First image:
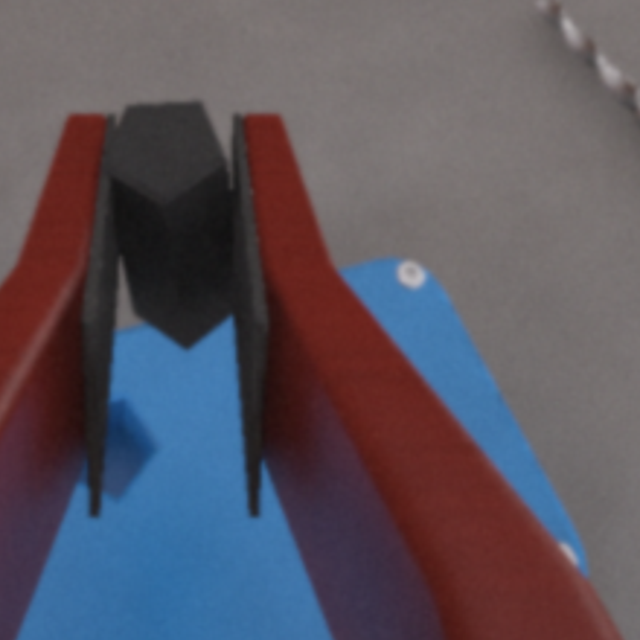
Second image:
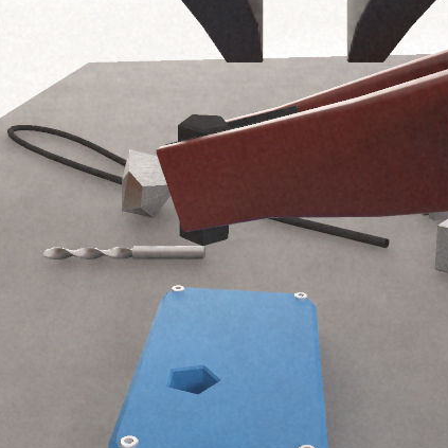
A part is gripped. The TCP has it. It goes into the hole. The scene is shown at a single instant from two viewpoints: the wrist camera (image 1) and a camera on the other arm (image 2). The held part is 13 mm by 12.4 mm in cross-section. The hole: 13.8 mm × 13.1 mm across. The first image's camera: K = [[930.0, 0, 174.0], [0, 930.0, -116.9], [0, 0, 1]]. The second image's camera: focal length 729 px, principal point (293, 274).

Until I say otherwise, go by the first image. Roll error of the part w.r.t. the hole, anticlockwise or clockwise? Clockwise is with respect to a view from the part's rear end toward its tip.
Clockwise
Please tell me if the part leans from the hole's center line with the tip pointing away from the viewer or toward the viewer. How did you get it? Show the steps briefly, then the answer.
If it were straight, the part would be seen about 29° from end-on
It's seen about 27° from end-on
Its rear end leans 29 - 27 = 2° toward the viewer, so its tip points away from the viewer
Final answer: Away
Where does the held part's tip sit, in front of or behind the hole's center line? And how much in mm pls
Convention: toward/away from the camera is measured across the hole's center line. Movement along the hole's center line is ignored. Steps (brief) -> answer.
The first image: tip at (186, 297), hole at (106, 443)
The second image: tip at (204, 235), hole at (192, 378)
Let g be the gap along the axis, d the offset away from the first image's camera, and s the offset to the right in the first image
s ≈ 10.4 mm
In the first image it looks 14.7 mm out along the axis: 0.37 g + 0.93 d - 0.08 s = 14.7
In the second image it looks 38.3 mm out along the axis: 0.85 g + 0.2 d + 0.49 s = 38.3
Solving: g = 38.8 mm, d = 1.3 mm
Final answer: 1.3 mm behind
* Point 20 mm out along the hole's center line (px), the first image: (104, 379)
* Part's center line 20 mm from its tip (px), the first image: (173, 207)
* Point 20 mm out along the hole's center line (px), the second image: (193, 314)
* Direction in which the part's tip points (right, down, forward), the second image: [-0.07, 0.86, 0.51]
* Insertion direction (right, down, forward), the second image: [-0.07, 0.91, 0.40]
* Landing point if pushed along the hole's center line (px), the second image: (202, 360)
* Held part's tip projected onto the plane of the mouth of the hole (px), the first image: (177, 434)
